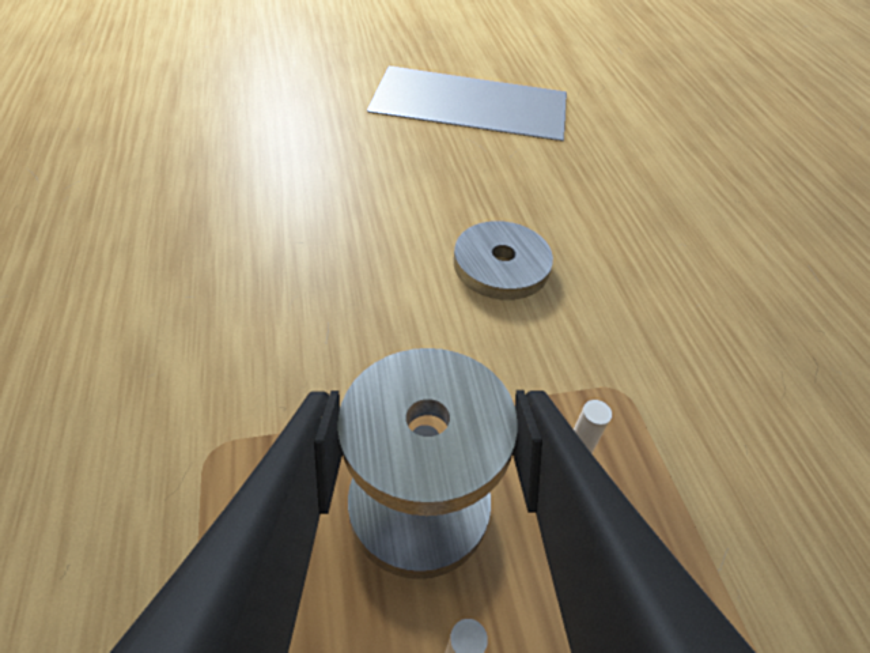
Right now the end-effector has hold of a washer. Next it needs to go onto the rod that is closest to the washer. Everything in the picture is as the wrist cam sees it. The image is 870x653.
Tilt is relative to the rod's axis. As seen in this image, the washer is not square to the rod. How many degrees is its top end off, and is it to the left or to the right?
3 degrees, to the left
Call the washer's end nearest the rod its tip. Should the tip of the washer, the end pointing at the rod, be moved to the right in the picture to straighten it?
No
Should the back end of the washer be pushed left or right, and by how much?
Right, 3°
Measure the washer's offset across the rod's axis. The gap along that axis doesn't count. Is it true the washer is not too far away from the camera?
Yes
